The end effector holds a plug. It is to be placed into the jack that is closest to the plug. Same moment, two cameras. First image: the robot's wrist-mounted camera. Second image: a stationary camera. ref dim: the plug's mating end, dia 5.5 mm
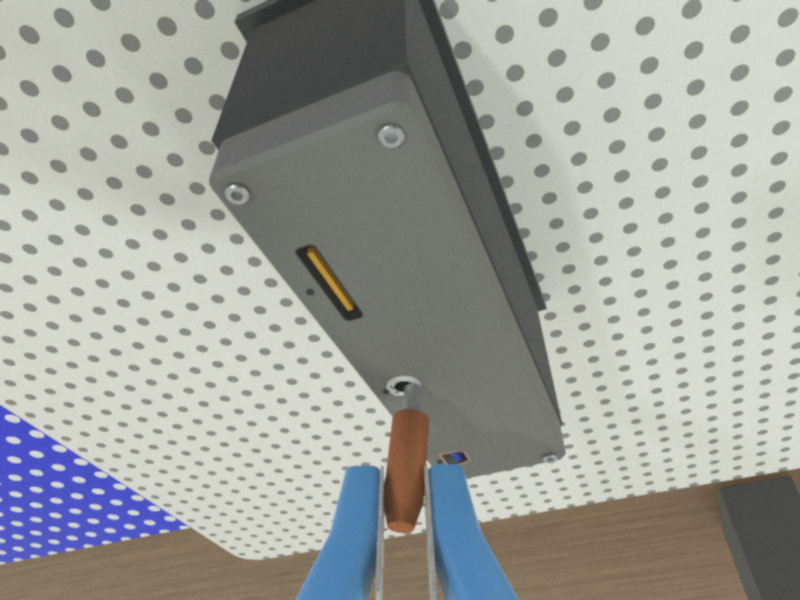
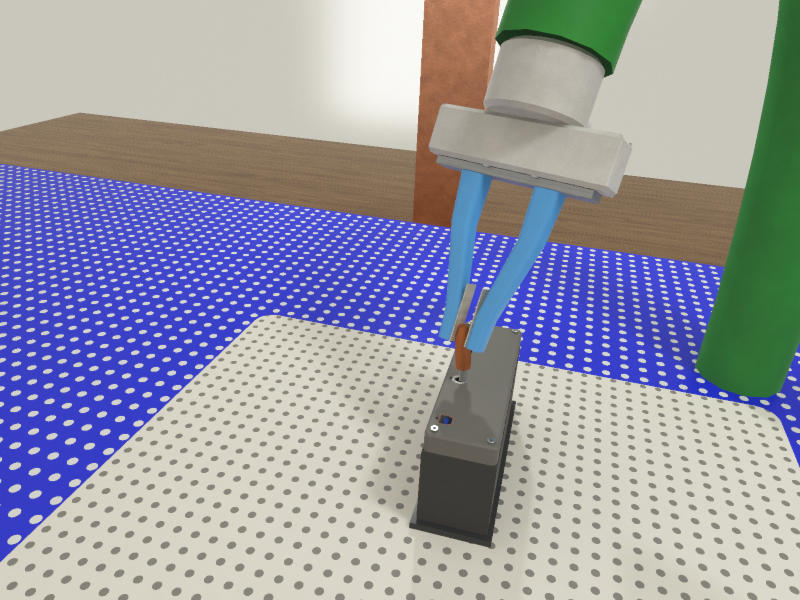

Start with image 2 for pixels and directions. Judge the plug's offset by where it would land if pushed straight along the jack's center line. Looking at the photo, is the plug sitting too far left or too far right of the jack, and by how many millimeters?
Too far right, 2.6 mm
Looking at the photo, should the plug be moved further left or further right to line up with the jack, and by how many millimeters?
Further left, 2.6 mm
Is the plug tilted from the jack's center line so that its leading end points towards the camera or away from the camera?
towards
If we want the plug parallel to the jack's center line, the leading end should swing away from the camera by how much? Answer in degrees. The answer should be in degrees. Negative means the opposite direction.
2.9
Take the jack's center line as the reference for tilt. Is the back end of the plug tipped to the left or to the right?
left
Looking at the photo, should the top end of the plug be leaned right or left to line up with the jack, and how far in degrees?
Right, 5.0°
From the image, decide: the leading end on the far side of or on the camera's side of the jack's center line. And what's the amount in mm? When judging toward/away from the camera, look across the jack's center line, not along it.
camera's side, 1.4 mm
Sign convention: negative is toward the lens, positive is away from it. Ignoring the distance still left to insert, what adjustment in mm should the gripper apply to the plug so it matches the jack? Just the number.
1.4
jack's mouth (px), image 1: (403, 386)
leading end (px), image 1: (413, 387)
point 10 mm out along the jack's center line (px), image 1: (404, 415)
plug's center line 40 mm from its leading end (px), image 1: (401, 519)
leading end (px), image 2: (462, 380)
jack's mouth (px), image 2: (459, 379)
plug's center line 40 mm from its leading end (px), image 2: (463, 328)
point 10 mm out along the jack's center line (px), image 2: (460, 367)
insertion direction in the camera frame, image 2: [-0.04, 0.88, 0.47]
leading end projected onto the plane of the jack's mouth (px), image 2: (462, 381)
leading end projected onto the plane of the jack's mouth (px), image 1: (413, 386)
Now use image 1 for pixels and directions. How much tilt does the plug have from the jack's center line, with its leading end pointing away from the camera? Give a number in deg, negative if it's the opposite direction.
0.2
